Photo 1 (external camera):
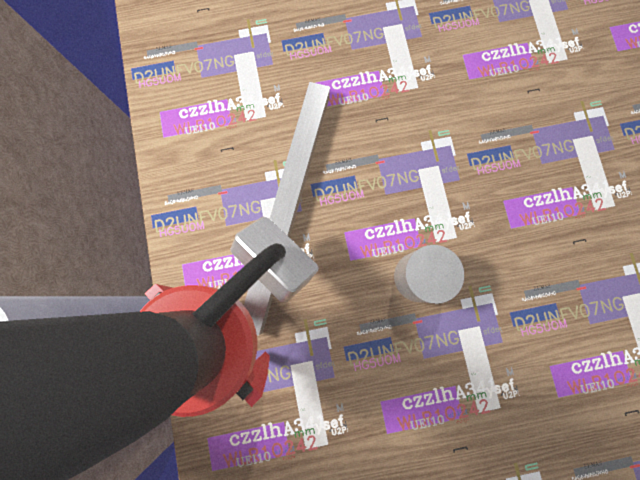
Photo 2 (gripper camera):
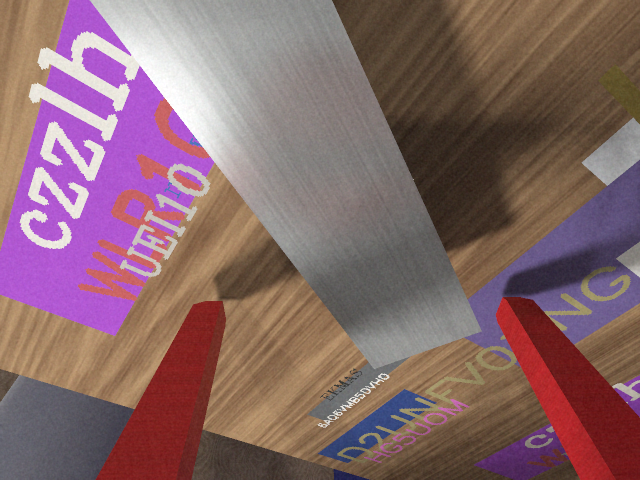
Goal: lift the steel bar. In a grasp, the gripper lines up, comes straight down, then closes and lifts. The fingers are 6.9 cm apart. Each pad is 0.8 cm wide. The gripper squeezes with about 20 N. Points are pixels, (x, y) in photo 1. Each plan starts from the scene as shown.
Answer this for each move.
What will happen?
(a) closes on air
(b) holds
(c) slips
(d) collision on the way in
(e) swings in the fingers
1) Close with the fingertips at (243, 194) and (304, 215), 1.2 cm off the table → b
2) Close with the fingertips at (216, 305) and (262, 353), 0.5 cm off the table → c
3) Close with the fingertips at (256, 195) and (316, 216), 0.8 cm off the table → b
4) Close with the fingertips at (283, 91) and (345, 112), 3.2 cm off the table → a
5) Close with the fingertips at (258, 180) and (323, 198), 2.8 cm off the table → a
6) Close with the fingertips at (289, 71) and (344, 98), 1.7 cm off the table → c
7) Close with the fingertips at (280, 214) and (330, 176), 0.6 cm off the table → d
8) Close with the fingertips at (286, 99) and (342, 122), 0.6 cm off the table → e
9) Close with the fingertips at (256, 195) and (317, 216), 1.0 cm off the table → b
